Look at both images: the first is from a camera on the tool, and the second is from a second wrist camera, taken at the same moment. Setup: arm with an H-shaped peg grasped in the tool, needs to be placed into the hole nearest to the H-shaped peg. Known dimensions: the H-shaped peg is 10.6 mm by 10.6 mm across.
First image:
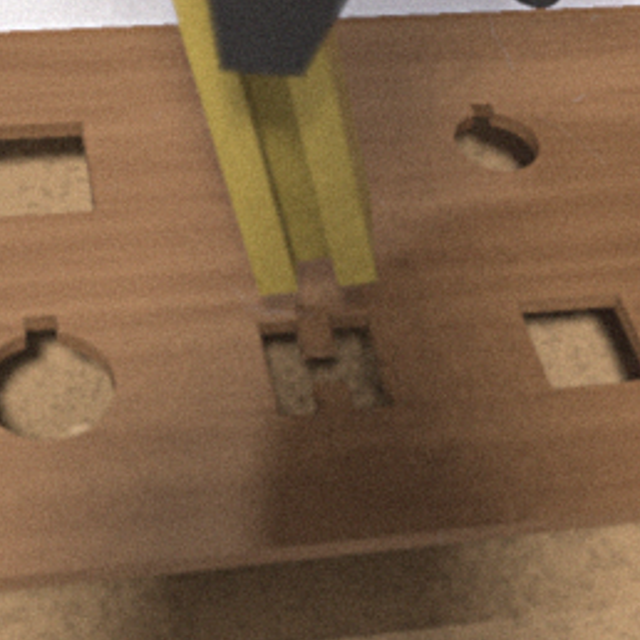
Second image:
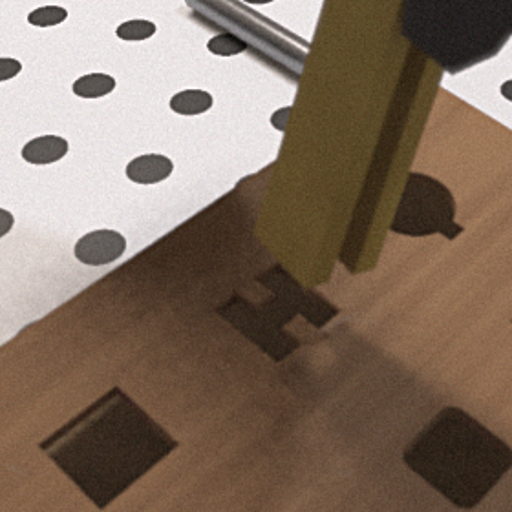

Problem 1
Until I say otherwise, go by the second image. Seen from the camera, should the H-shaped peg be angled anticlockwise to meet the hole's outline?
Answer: Yes
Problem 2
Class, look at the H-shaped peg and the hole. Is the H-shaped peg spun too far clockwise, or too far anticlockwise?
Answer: clockwise
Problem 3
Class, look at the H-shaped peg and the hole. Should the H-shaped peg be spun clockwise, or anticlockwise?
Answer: anticlockwise
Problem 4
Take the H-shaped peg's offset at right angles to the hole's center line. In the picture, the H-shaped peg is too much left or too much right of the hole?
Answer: Too much right
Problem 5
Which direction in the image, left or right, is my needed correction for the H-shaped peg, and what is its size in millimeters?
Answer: Left, 4 mm
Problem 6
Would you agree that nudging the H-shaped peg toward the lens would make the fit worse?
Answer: Yes
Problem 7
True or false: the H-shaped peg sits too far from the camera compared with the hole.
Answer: False
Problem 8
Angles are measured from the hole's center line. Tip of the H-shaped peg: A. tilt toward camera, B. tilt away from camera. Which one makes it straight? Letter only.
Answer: B
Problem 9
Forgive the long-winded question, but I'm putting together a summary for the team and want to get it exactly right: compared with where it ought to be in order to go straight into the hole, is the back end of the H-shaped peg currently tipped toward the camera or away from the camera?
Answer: Away
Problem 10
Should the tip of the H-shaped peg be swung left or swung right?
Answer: It should be swung right.
